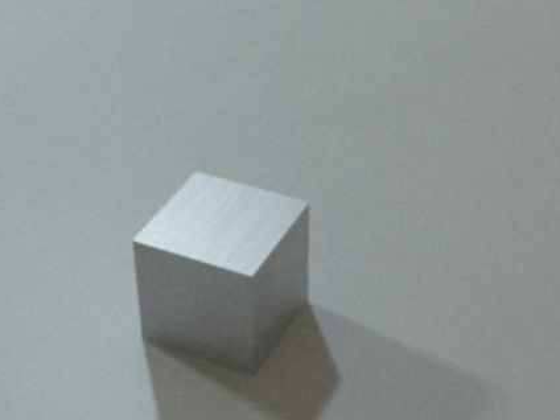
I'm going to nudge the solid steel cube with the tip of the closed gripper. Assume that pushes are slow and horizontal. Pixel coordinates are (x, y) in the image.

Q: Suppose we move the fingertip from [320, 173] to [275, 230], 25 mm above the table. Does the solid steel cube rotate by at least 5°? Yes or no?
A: Yes

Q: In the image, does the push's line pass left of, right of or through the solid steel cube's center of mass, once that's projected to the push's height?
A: Right of it

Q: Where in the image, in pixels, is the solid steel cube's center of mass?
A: [224, 271]

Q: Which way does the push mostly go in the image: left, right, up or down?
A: down
